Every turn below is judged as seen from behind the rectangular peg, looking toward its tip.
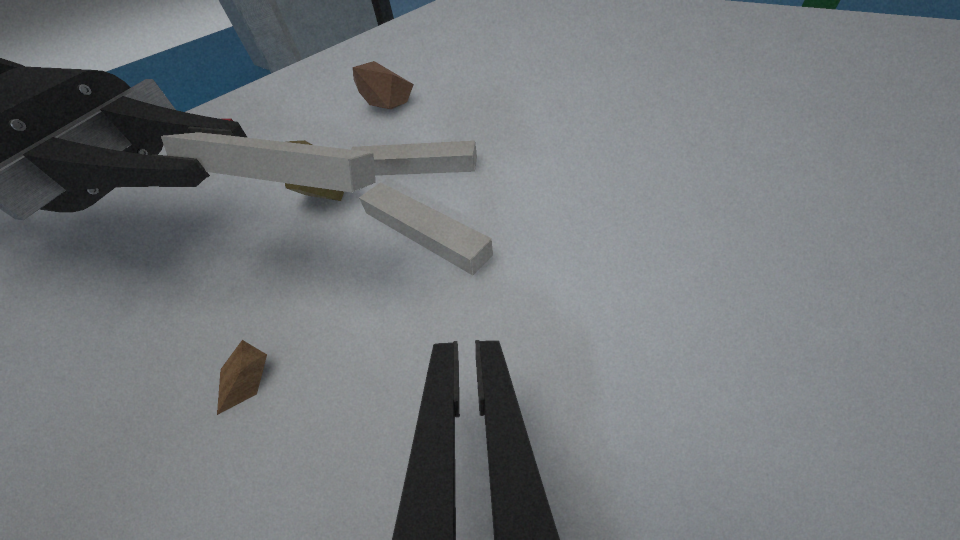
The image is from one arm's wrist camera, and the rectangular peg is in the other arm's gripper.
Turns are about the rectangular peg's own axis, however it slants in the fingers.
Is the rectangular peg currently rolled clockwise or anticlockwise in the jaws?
Anticlockwise
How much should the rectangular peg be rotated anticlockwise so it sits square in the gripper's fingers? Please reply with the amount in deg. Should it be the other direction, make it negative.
-25
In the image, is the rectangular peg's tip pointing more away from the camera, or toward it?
Toward
